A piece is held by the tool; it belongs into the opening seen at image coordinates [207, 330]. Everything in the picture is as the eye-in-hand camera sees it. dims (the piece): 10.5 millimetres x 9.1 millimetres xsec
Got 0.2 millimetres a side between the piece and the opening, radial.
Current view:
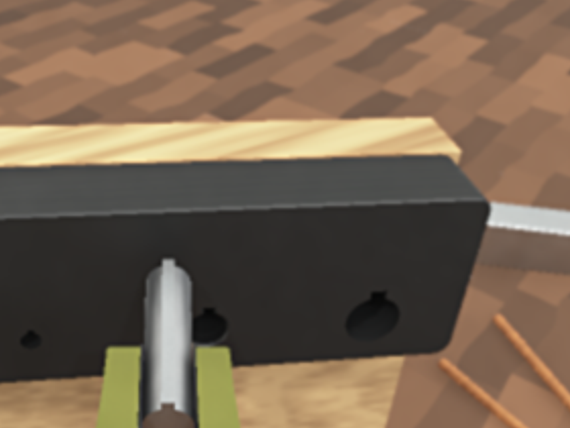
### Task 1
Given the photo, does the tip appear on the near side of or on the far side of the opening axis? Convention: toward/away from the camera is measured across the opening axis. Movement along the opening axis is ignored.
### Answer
Near side
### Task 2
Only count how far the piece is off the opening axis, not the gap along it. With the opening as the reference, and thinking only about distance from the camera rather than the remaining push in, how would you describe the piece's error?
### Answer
Closer to the camera than the target
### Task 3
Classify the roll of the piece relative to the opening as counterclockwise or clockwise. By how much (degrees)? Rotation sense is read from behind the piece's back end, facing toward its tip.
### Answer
Counterclockwise, 3.4°
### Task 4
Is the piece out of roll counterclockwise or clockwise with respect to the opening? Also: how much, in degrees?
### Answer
Counterclockwise, 3.4°
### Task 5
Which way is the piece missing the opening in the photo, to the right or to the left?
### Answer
It's missing it to the left.
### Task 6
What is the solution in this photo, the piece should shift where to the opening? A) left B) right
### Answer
B
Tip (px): x=168, y=282
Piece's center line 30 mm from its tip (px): x=168, y=389
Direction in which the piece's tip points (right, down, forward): [0.00, -0.58, 0.82]
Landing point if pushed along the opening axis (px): x=163, y=264
